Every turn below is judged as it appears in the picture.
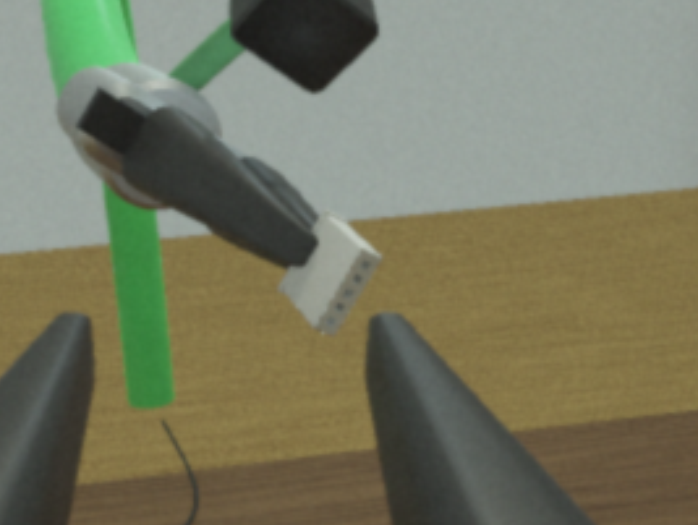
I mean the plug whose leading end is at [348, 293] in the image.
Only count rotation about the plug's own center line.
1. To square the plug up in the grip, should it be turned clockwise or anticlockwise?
Clockwise
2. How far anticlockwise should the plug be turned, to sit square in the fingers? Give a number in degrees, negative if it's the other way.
-5.2
